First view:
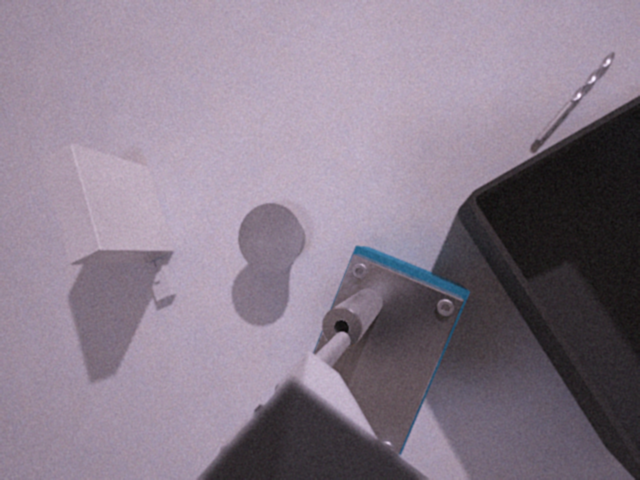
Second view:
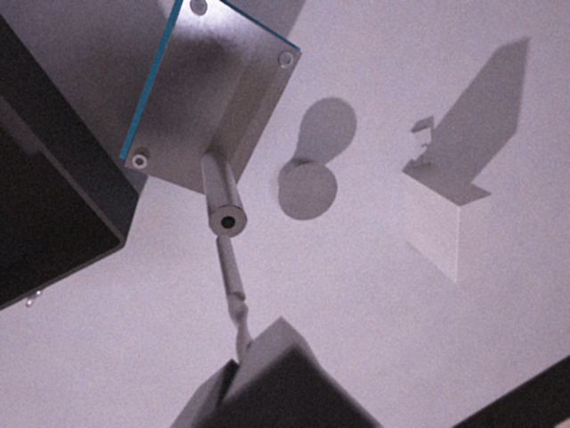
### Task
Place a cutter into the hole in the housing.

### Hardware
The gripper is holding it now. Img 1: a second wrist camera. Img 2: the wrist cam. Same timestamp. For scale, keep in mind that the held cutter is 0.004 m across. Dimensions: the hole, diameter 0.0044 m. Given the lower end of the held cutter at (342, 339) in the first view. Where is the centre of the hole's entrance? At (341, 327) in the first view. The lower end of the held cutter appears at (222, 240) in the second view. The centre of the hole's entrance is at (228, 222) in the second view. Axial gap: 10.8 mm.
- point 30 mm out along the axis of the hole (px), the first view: (309, 358)
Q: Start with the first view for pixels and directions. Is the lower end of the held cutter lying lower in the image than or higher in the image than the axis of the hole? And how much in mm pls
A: lower, 1 mm
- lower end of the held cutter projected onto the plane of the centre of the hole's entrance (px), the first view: (350, 330)
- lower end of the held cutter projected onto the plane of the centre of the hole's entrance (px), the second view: (219, 221)
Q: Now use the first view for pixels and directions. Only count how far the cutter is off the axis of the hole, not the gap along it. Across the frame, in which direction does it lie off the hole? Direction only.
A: right
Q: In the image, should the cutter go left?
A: Yes
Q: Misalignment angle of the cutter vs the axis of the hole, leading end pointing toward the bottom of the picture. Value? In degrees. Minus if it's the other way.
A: -1.1
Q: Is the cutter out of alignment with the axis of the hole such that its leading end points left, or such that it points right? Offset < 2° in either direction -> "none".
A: none
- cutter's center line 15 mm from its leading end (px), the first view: (326, 357)
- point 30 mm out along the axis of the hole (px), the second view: (243, 288)
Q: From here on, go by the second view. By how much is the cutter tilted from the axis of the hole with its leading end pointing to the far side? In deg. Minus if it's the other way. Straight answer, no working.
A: 0.9
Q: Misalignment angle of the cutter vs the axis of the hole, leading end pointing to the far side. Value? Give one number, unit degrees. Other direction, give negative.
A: 0.9
